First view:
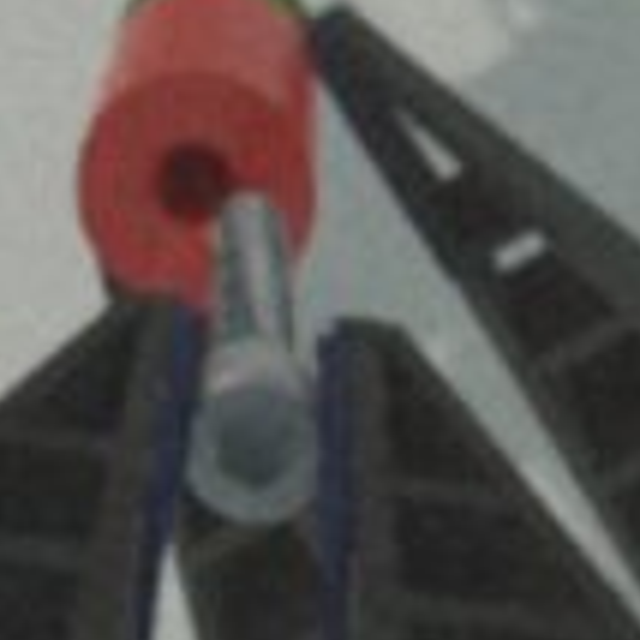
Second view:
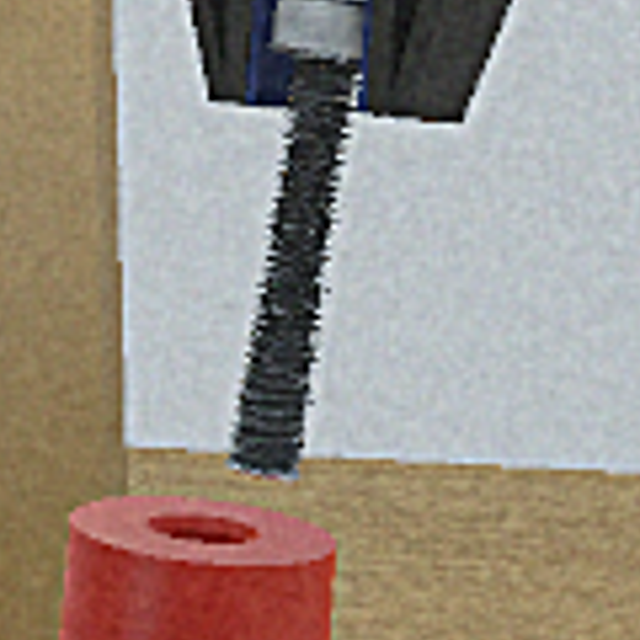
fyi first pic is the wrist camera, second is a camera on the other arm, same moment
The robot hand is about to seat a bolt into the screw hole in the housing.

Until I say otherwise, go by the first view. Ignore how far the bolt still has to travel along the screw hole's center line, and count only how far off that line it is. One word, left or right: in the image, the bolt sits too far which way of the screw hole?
right
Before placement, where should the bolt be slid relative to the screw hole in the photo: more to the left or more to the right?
It should be slid more to the left.
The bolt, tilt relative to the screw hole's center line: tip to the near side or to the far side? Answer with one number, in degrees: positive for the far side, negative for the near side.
+5.2
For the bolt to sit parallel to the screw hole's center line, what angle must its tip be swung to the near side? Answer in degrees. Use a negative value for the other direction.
+5.2
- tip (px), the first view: [252, 228]
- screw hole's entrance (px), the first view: [194, 191]
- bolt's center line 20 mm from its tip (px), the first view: [253, 336]
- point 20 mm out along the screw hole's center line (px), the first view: [174, 312]
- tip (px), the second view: [262, 472]
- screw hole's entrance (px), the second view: [203, 528]
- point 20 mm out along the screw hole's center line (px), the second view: [224, 265]
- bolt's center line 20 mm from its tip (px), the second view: [304, 207]
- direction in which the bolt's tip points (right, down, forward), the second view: [-0.17, 0.97, -0.14]
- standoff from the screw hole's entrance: 5 mm
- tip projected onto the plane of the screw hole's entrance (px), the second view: [256, 543]
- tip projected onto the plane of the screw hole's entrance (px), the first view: [254, 199]
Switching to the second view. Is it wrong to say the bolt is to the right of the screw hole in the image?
No
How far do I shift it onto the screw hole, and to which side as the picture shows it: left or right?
4 mm to the left
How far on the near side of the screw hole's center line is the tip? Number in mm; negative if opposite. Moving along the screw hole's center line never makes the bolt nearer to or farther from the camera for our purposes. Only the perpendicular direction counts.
+3
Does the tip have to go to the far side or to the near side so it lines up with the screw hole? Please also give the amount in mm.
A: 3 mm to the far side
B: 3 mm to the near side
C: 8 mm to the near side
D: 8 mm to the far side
A
